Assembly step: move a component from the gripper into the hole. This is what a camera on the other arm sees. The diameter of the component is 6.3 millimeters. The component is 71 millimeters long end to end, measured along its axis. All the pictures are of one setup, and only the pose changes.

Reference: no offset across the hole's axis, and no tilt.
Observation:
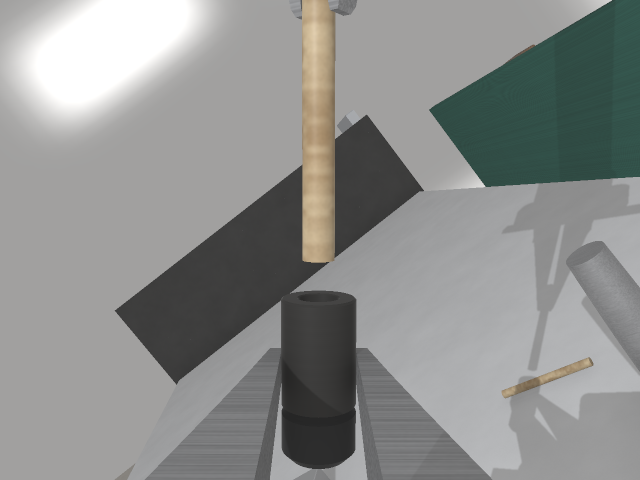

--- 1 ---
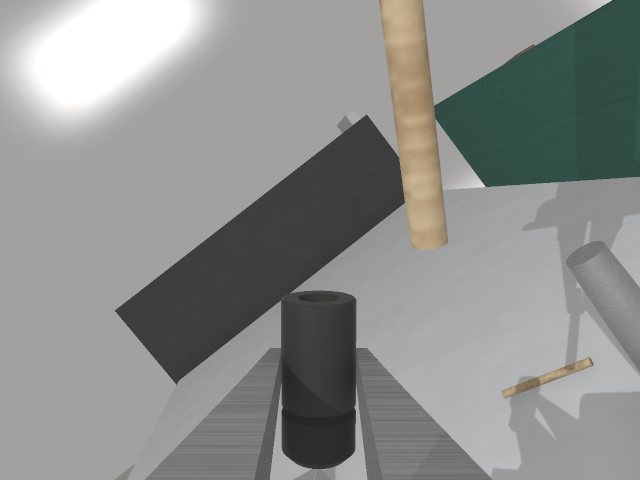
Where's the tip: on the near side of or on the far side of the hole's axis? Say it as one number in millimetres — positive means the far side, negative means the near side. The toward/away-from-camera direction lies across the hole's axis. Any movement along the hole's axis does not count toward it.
-13

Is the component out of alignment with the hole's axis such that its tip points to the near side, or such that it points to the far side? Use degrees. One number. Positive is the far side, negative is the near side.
+15
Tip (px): (429, 242)

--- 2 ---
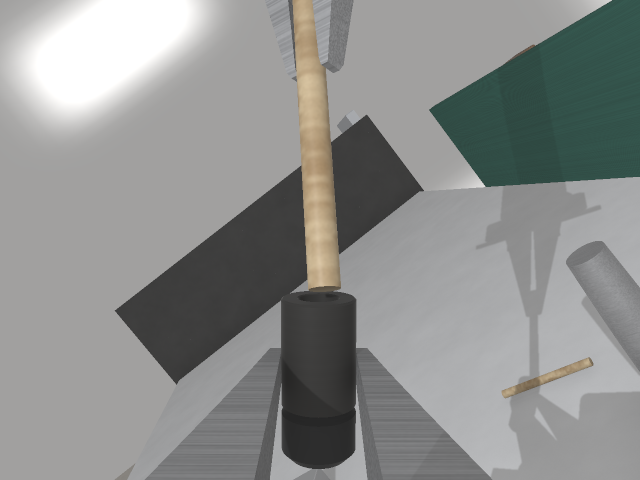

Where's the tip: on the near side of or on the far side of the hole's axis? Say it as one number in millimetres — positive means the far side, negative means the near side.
-4

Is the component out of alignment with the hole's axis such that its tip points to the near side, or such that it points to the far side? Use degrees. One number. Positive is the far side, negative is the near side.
-21
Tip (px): (324, 289)

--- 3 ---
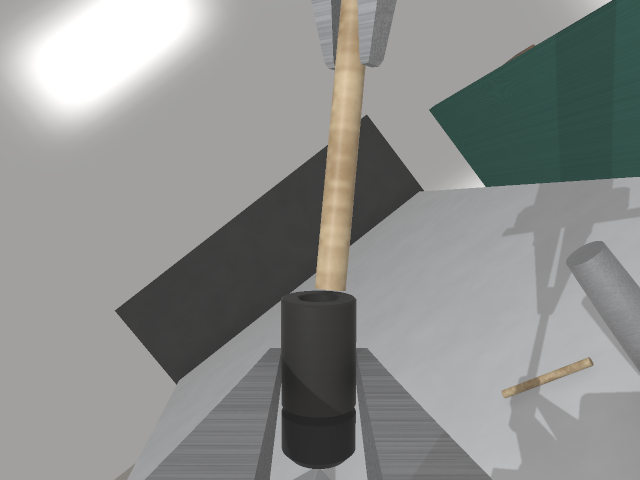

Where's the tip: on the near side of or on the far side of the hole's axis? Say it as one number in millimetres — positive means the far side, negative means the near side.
+4

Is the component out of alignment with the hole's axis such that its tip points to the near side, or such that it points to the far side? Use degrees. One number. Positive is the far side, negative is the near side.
-9
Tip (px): (330, 289)

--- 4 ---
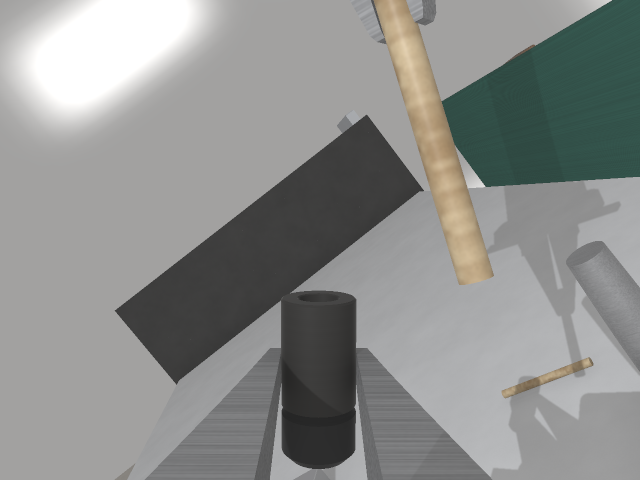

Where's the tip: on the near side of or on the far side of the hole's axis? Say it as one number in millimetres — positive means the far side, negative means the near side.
-6

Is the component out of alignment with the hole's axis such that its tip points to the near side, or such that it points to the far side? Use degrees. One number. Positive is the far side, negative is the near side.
-4
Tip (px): (476, 279)

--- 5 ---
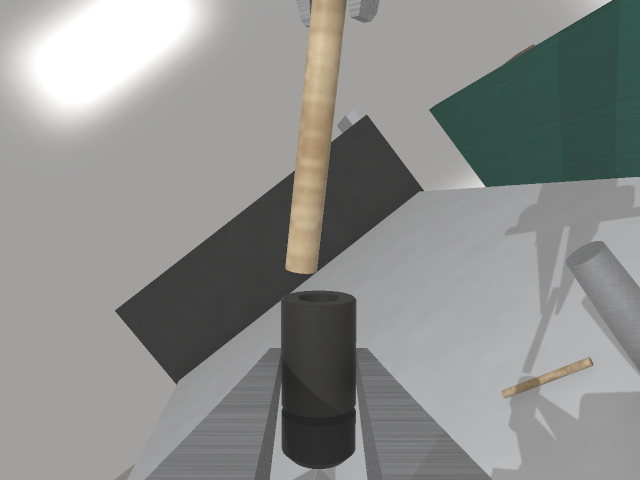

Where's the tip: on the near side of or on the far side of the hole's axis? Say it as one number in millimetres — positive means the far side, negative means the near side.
+1

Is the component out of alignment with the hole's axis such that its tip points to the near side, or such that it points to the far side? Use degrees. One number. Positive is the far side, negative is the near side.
+5
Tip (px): (301, 269)
